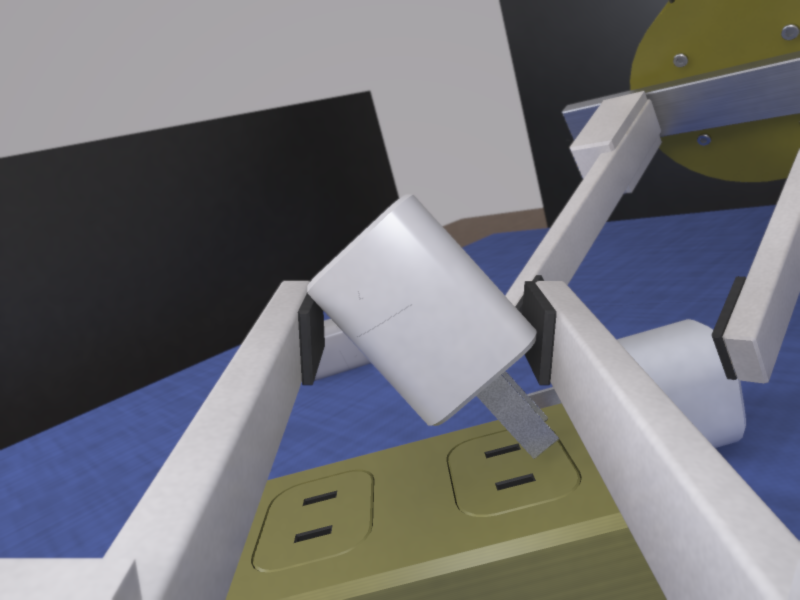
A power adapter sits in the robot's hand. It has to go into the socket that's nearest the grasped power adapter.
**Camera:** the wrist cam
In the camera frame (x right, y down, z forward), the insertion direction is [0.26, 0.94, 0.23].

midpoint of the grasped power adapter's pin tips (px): (541, 437)
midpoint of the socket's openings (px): (508, 465)
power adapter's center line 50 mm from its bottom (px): (377, 256)
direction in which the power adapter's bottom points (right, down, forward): [0.67, 0.74, 0.02]
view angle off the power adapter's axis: 70°
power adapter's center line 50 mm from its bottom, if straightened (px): (485, 199)
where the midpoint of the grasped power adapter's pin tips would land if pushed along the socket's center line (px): (545, 453)
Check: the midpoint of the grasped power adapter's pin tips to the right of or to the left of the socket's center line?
right
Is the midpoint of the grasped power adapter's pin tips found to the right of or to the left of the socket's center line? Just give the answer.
right
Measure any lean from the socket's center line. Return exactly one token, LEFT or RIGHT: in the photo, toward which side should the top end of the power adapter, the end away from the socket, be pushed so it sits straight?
RIGHT
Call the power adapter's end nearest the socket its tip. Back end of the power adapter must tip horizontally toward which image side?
Right
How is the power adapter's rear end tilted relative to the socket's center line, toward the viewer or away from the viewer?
away
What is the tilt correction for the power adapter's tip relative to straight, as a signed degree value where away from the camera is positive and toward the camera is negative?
+7°
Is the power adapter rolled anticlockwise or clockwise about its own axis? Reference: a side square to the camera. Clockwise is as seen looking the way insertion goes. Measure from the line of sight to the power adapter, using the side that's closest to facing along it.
clockwise
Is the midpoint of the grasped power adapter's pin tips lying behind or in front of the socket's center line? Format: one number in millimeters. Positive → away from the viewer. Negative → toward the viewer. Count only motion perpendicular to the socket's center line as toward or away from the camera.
2.0
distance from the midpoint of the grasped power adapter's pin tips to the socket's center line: 8.2 mm
